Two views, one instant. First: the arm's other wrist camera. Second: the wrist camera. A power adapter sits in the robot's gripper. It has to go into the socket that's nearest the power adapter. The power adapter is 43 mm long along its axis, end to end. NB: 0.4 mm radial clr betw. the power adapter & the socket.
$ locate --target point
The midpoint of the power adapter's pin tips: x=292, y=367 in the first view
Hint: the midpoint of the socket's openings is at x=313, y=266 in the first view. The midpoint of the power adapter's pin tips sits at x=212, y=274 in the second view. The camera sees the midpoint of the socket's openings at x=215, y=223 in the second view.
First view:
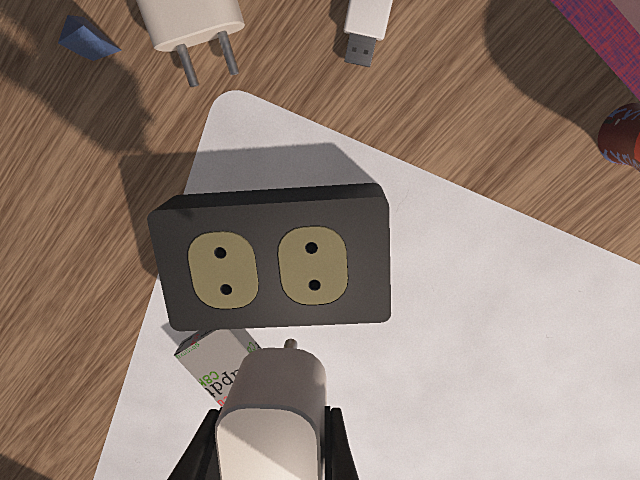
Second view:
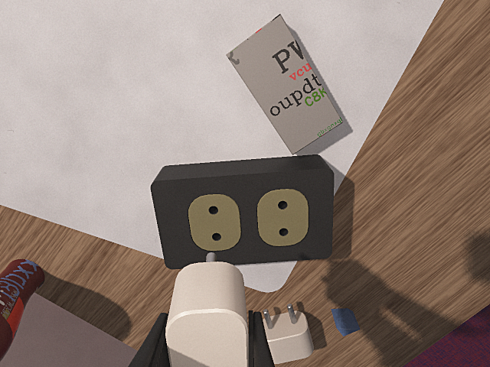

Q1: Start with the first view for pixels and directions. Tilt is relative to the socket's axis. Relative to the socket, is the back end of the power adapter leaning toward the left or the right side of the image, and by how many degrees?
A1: Toward the left side, 2 degrees

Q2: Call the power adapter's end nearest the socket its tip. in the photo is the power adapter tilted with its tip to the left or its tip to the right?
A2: right

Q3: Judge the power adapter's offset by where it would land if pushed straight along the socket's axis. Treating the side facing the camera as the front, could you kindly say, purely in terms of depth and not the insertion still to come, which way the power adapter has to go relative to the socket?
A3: Toward the front

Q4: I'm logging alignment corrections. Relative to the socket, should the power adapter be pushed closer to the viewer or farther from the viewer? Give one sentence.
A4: It should be pushed closer to the viewer.

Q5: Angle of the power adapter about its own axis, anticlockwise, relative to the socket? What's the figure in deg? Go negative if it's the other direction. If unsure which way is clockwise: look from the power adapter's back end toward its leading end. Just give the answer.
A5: -3

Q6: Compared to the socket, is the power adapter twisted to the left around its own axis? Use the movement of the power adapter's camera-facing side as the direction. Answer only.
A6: no
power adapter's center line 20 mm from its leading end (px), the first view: x=283, y=407
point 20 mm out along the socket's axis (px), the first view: x=310, y=285
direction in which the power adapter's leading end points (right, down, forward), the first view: [0.08, -0.33, 0.94]
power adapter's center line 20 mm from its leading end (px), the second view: x=211, y=306
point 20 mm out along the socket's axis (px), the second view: x=212, y=240
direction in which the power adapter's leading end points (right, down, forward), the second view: [-0.06, -0.39, 0.92]
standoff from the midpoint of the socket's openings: 64.9 mm
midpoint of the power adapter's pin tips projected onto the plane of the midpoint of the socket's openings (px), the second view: x=220, y=210
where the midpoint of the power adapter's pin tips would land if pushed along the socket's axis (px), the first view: x=305, y=285

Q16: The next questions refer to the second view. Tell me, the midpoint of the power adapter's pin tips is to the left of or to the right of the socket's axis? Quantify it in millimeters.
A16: 2.2 mm right
